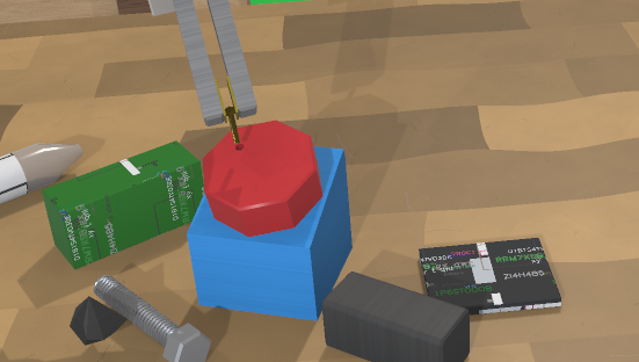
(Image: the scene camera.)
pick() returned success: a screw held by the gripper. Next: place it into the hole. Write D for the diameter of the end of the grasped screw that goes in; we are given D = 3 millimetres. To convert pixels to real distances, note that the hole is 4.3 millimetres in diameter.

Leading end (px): (237, 142)
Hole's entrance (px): (239, 147)
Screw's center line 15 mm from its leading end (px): (231, 118)
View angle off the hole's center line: 44.7°
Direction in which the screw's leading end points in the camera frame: [0.08, 0.74, 0.67]
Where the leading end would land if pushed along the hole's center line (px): (240, 151)

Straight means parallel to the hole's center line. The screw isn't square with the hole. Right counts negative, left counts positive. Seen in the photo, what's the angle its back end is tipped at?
-3.8°

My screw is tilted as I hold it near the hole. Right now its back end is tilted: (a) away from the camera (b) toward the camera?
a

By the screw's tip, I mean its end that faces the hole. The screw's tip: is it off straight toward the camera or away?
Toward, by 3.5°.

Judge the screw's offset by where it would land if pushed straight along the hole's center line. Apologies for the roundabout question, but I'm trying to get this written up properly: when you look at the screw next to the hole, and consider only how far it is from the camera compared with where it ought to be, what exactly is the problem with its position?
It's too close to the camera

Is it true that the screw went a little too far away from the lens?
No
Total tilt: 5.2°
